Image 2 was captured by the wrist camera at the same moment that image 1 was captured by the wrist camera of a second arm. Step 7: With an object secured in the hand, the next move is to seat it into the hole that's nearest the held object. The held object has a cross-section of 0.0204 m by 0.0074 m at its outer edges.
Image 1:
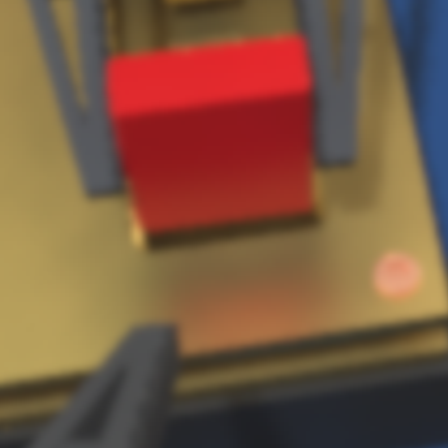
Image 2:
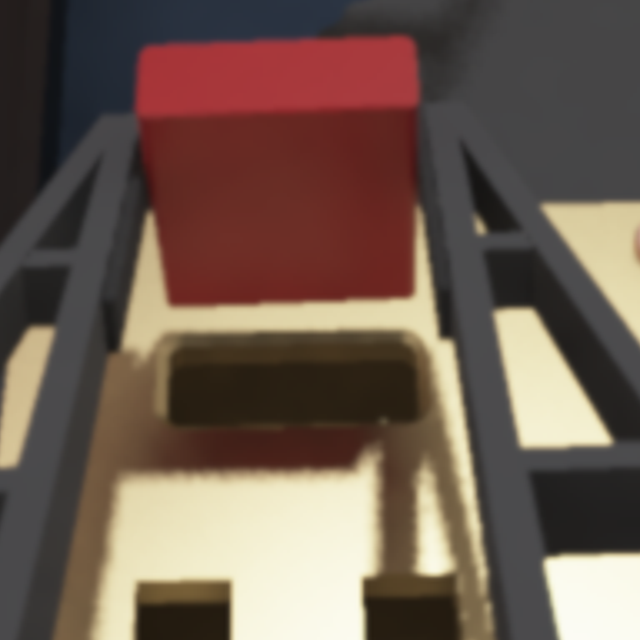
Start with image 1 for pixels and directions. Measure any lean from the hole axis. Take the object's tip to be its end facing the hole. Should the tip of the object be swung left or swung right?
It should be swung right.
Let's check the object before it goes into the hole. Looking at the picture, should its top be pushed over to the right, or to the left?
Left
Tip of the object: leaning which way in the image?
Left
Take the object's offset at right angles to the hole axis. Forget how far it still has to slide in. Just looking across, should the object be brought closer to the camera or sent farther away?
farther away
